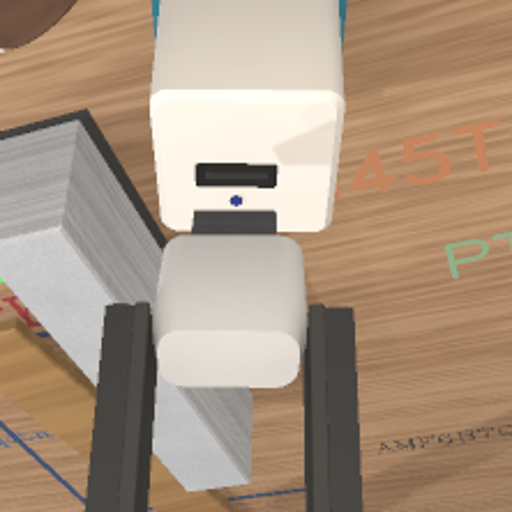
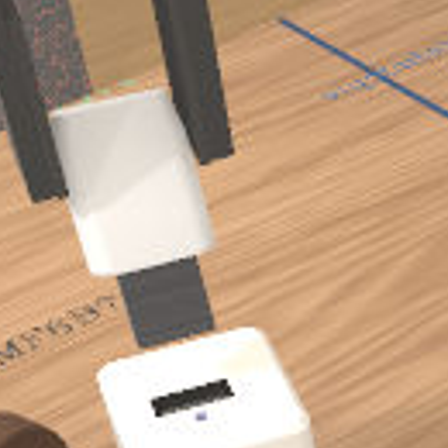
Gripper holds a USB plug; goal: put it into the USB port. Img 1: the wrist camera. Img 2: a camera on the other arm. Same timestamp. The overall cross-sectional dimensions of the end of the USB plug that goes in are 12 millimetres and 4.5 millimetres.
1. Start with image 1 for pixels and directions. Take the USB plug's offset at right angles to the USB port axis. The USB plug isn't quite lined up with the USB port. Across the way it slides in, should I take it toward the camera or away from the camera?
away

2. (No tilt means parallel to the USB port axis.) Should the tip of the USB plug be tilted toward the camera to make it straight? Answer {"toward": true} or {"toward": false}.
{"toward": true}

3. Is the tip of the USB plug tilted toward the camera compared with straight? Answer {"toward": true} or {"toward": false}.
{"toward": false}
